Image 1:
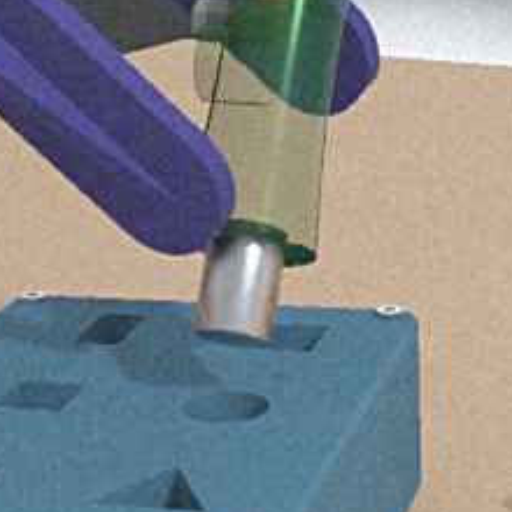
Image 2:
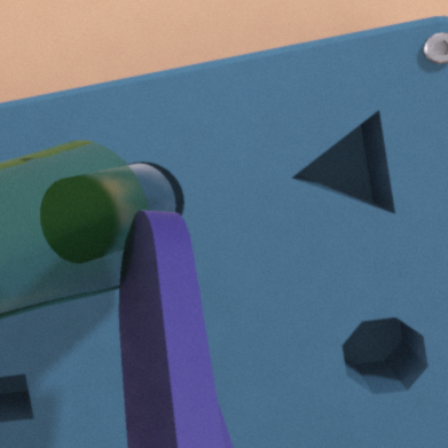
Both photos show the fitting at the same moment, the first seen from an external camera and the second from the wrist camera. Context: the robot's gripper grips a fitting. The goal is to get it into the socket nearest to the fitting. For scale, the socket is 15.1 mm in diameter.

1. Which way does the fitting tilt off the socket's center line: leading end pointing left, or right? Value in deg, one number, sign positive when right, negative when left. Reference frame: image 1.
-12.3
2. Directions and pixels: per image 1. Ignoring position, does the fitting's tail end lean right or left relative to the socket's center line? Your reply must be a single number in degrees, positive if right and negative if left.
12.3
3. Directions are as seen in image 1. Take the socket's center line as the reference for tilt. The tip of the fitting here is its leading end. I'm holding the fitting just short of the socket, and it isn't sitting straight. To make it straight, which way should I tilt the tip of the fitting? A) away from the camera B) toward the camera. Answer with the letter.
A
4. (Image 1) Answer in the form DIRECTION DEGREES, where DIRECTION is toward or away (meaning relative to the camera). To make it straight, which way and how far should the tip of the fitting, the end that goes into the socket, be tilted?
away 30.2
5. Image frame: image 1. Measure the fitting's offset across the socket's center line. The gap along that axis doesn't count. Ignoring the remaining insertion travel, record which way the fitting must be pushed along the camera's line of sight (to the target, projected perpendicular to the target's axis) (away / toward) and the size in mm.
Away, 1.4 mm
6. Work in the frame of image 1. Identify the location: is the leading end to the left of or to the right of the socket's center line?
Right
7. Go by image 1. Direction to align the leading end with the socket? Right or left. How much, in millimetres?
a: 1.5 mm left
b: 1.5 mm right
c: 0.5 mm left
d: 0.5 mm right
a
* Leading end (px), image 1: (231, 338)
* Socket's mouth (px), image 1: (226, 406)
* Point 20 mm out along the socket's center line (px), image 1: (220, 294)
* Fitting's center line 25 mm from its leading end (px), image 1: (255, 196)
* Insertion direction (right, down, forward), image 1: [0.06, 0.95, 0.31]
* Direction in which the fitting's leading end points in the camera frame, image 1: [-0.17, 0.97, -0.20]
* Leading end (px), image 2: (143, 201)
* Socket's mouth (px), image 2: (142, 202)
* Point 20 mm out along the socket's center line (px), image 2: (138, 220)
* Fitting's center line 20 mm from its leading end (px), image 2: (68, 221)
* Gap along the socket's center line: 12.6 mm
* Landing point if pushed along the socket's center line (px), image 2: (145, 192)
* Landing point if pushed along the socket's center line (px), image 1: (234, 409)
